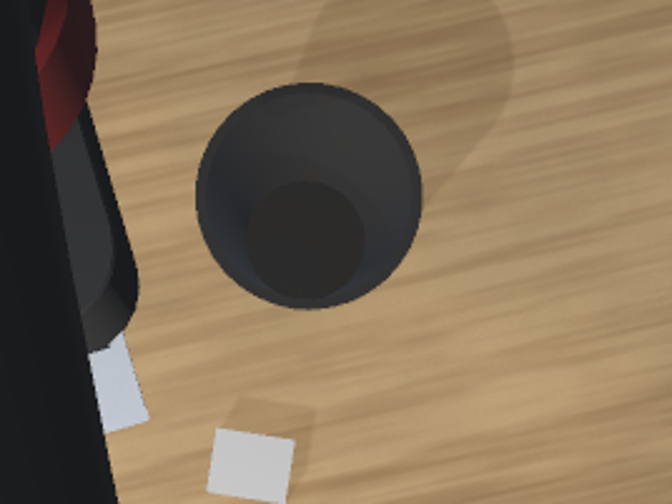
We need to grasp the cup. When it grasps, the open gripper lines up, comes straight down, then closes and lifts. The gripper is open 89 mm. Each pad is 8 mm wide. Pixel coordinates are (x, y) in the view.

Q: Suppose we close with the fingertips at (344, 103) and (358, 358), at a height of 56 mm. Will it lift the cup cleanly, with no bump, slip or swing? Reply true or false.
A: true
